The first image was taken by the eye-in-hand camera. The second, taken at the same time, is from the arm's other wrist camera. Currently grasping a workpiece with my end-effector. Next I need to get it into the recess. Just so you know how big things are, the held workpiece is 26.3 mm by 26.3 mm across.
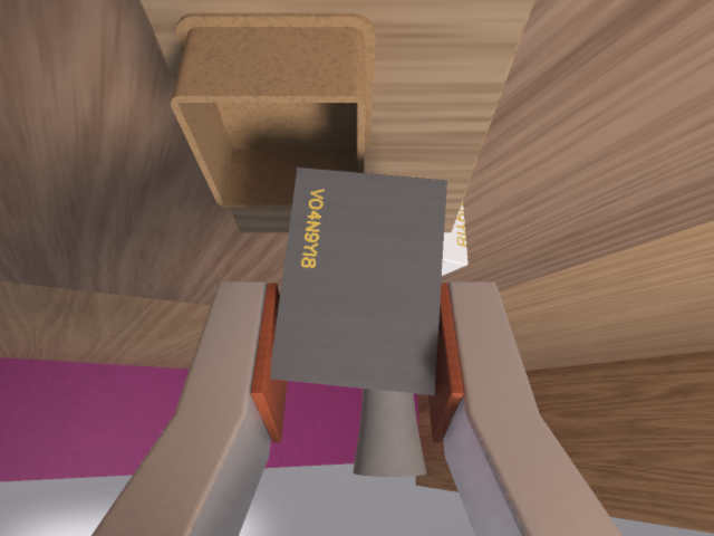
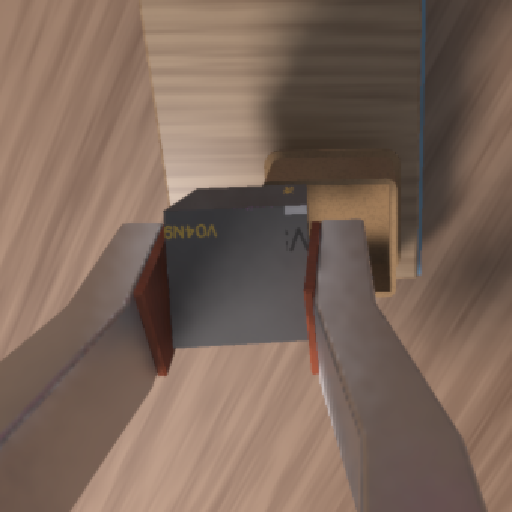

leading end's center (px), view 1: [370, 200]
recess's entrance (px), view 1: [280, 161]
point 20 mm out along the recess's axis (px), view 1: [272, 248]
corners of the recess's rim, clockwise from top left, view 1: [177, 102], [357, 102], [357, 204], [224, 204]
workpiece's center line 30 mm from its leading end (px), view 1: [356, 350]
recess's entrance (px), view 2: [331, 241]
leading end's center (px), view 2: [255, 239]
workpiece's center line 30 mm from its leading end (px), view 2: [243, 269]
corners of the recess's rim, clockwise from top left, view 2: [266, 186], [390, 184], [391, 292], [275, 294]
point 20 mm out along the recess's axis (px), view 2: [326, 279]
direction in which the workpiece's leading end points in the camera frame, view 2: [-0.09, -0.13, 0.99]
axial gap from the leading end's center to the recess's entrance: 0.66 cm
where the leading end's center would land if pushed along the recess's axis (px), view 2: [259, 228]
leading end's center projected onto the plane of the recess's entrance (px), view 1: [370, 173]
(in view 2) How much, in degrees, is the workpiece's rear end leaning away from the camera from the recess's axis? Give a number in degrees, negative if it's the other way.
-15.3
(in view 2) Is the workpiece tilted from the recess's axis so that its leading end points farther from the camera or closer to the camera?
farther
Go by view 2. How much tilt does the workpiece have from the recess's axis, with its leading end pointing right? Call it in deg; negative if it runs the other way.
-1.6
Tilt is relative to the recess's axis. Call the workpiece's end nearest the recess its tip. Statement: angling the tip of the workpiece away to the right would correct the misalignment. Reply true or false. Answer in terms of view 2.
true
